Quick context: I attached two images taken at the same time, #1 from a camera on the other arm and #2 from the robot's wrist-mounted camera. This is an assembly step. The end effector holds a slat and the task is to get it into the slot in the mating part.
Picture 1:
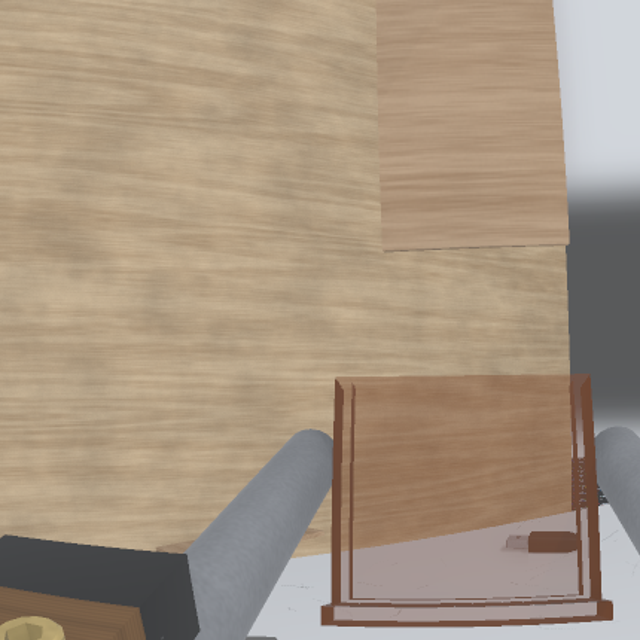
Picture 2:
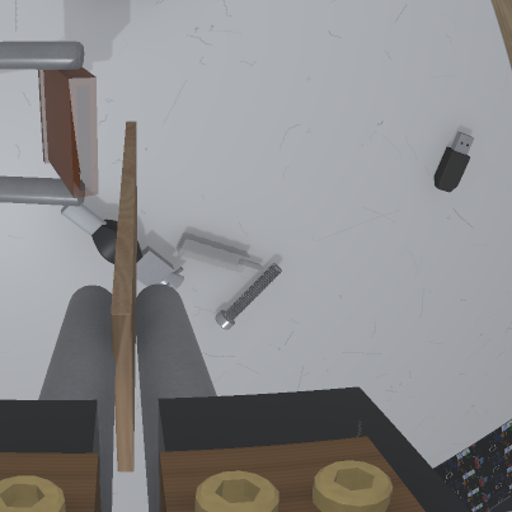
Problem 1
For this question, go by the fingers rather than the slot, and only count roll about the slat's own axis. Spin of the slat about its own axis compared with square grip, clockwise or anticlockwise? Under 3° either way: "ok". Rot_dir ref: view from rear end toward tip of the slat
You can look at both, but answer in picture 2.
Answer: ok

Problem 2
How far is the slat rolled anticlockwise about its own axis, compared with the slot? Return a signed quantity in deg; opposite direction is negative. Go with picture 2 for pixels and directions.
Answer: 1

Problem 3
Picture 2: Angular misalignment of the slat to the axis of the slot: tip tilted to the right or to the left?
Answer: Right

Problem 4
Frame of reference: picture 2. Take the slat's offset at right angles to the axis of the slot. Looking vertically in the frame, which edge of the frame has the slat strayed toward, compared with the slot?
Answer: The bottom edge

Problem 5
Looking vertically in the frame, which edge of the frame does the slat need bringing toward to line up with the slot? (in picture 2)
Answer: The top edge

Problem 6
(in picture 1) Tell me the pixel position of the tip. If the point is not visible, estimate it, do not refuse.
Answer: (476, 247)

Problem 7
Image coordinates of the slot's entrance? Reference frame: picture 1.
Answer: (462, 382)

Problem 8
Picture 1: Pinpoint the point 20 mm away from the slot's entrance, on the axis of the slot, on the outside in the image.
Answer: (461, 281)

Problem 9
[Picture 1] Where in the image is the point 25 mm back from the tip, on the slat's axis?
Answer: (470, 129)

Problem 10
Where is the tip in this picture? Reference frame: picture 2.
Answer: (131, 179)

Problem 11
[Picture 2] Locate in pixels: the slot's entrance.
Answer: (84, 139)

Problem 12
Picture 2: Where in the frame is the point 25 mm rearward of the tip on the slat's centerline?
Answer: (130, 215)

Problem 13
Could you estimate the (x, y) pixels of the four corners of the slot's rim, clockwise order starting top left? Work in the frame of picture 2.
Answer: (76, 86), (89, 85), (91, 189), (80, 191)

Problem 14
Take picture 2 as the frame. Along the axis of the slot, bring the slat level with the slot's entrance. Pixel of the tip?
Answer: (100, 146)

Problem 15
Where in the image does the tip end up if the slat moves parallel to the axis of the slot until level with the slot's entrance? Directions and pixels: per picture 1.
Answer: (480, 391)

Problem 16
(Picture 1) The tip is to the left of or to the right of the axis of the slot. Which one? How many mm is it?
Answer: 3.2 mm right

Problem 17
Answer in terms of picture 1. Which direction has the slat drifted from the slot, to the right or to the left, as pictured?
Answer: It has drifted to the right.

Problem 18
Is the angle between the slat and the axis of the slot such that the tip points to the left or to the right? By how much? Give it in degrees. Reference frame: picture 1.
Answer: 1° right
